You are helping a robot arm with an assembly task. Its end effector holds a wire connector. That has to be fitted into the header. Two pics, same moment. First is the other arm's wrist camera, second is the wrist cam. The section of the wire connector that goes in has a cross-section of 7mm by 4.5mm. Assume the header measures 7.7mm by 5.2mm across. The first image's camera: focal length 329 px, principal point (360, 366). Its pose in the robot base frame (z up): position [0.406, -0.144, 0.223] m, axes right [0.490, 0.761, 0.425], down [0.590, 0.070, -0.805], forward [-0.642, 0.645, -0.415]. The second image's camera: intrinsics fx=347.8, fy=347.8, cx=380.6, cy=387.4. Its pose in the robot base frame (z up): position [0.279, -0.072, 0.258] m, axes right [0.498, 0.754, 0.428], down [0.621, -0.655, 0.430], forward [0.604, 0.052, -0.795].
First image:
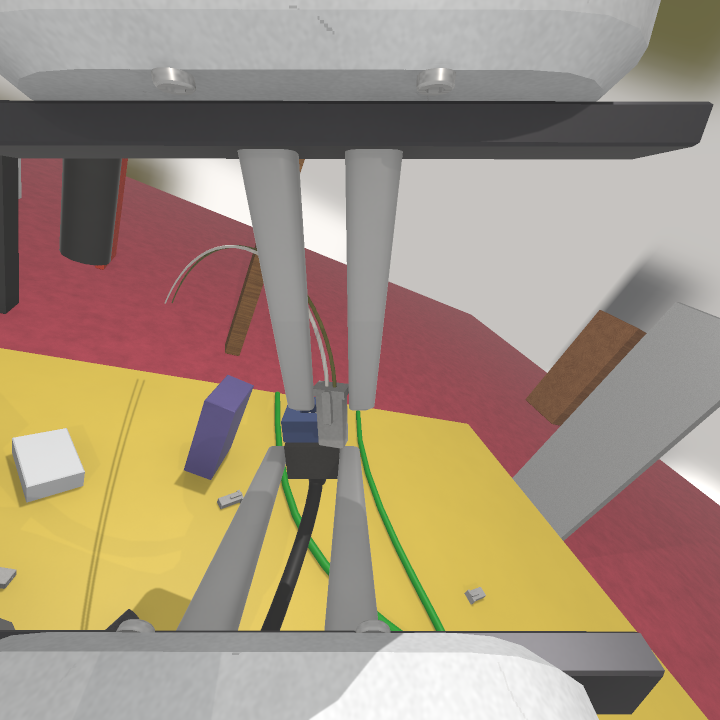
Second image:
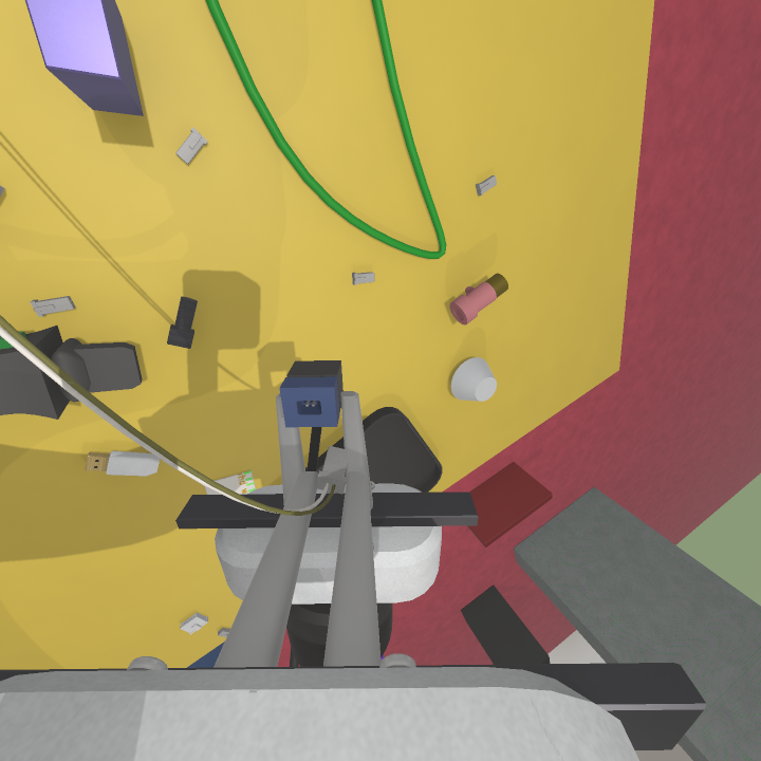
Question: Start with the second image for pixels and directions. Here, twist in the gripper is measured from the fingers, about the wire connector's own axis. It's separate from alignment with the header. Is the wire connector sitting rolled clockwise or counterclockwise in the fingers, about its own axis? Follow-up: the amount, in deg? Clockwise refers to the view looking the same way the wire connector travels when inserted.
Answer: Clockwise, 16°
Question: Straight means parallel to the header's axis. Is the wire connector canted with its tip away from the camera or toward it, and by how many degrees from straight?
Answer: Tip away from the camera, 3°
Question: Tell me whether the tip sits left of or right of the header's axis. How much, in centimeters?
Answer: Right, 1.27 cm
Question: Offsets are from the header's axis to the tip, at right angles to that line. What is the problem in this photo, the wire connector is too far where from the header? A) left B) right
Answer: B
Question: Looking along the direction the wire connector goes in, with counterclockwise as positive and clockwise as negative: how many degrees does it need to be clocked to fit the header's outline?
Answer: 15°
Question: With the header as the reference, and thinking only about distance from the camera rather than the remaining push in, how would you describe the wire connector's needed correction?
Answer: Closer to the camera
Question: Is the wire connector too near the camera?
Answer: No
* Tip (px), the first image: (333, 442)
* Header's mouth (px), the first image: (312, 408)
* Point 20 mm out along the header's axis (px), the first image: (308, 349)
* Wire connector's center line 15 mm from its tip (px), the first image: (331, 392)
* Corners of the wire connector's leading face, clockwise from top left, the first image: (324, 436), (348, 440), (343, 449), (318, 445)
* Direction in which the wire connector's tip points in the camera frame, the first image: [0.01, 0.93, 0.37]
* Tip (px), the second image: (337, 452)
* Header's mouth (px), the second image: (309, 407)
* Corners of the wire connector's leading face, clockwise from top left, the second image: (328, 445), (349, 449), (346, 460), (326, 456)
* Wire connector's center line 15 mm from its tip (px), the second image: (331, 481)
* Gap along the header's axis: 0.03 cm
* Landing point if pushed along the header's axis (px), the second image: (337, 452)
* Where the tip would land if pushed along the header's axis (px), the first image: (333, 443)
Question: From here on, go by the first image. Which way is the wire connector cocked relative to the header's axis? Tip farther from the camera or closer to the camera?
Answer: Closer
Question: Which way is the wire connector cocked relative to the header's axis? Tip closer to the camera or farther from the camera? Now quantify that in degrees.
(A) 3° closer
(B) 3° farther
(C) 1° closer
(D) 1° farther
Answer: A
